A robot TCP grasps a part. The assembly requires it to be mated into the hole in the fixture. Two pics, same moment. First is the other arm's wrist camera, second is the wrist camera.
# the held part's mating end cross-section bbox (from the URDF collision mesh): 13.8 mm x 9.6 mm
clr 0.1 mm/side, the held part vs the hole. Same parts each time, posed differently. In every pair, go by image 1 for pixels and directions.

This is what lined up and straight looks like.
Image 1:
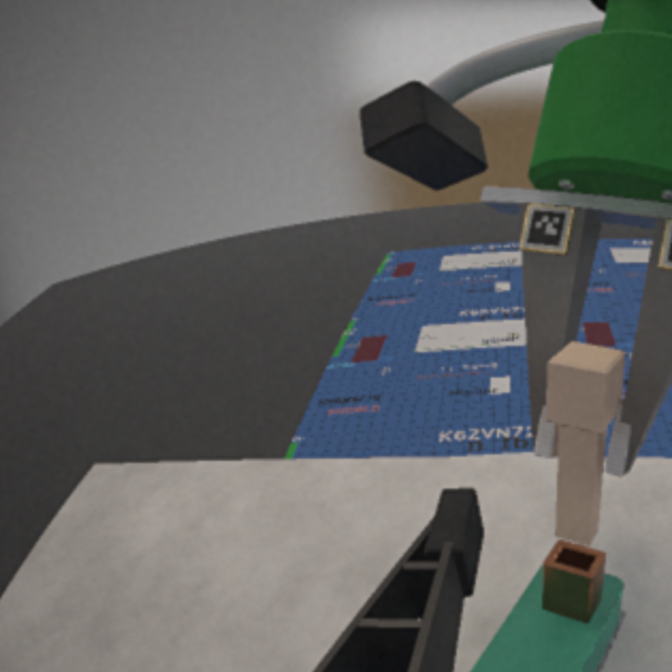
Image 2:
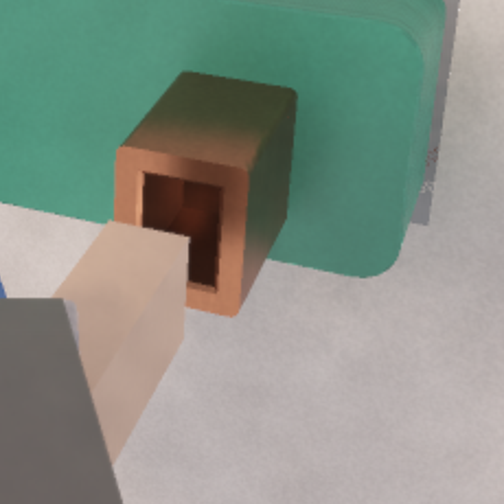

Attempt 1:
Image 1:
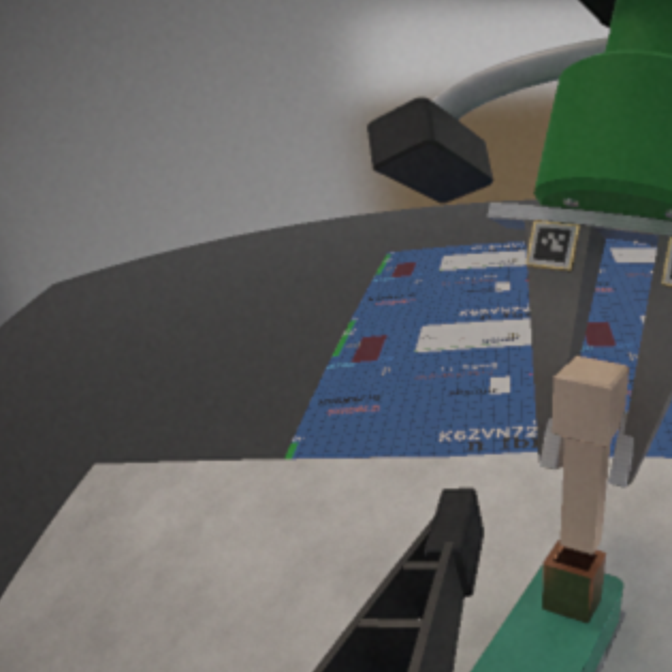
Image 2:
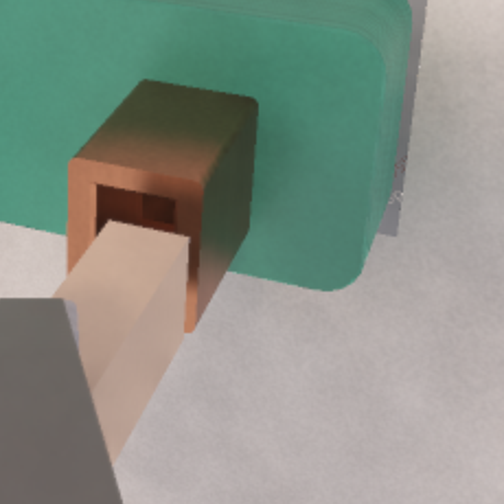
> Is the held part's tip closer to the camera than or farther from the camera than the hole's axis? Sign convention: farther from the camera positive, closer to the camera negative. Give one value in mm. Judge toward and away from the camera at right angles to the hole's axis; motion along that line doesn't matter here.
3.3
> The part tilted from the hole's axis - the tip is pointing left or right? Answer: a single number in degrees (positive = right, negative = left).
0
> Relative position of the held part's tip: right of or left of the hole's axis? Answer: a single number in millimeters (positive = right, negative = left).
1.8
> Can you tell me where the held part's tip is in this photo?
(580, 542)
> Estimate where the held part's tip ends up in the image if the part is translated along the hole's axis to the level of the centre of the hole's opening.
(580, 552)

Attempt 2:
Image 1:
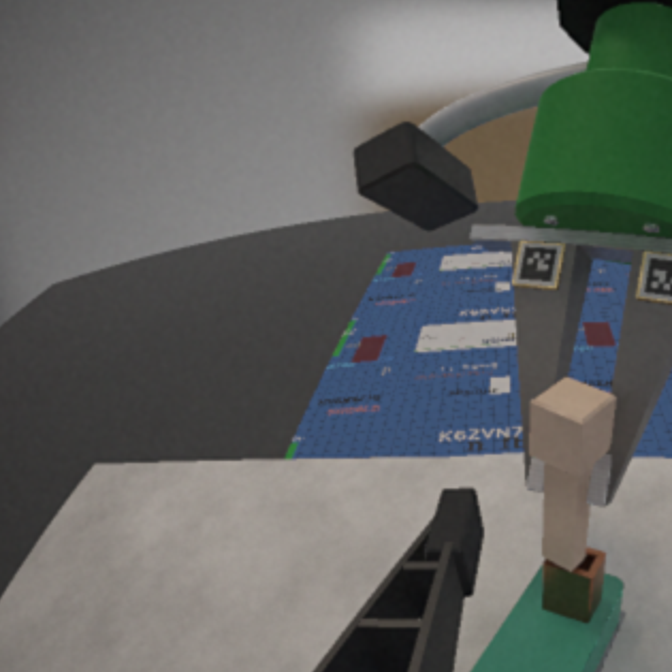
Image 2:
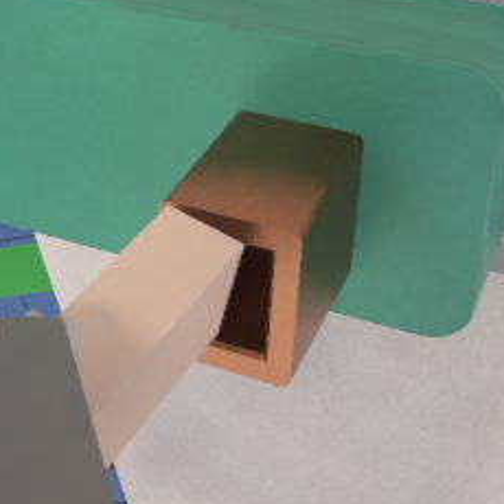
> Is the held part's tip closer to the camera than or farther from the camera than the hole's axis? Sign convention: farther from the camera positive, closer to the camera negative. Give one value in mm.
-1.8
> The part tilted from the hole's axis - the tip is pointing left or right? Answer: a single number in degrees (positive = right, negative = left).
-1
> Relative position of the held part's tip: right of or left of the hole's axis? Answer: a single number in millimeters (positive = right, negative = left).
-4.5
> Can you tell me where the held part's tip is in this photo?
(563, 556)
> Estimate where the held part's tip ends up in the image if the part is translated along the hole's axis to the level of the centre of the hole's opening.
(563, 560)
